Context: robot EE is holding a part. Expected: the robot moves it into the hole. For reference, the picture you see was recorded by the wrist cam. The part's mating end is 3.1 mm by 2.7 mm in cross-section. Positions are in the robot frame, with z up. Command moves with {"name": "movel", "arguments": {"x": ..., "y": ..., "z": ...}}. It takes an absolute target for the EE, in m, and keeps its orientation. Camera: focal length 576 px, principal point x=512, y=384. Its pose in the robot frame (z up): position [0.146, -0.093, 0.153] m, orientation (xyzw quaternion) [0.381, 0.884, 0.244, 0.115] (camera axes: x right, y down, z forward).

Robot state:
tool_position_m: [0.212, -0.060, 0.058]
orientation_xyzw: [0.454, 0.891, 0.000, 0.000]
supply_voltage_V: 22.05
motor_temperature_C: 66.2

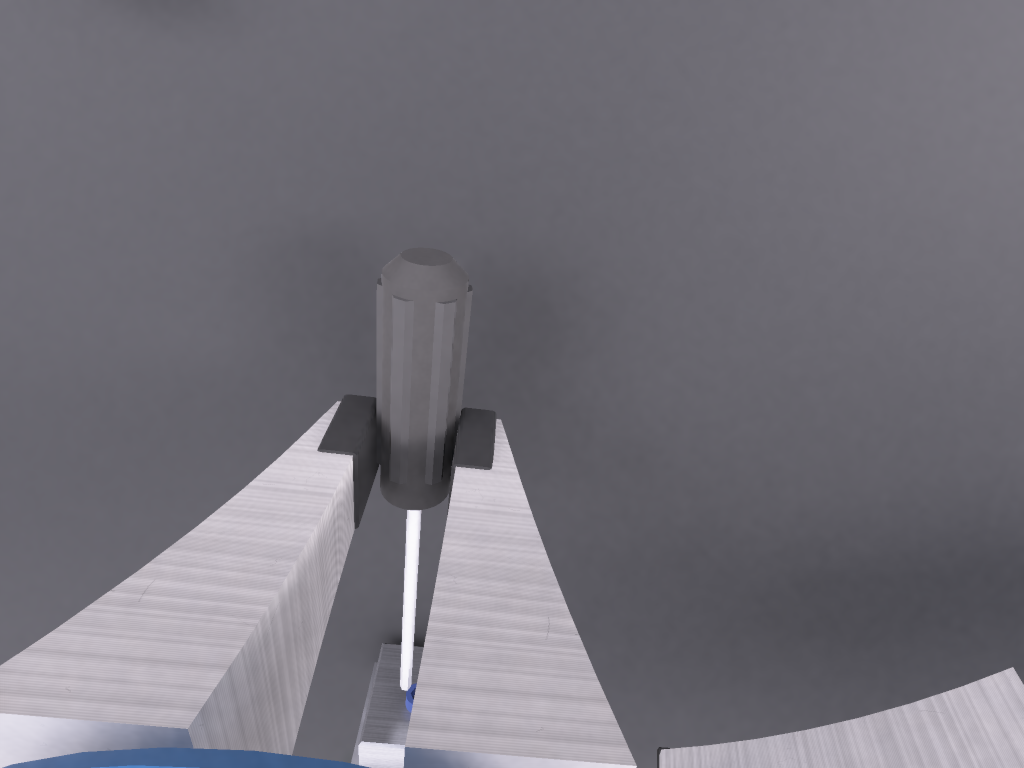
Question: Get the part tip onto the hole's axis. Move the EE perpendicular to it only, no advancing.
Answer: {"name": "movel", "arguments": {"x": 0.210, "y": -0.057, "z": 0.057}}
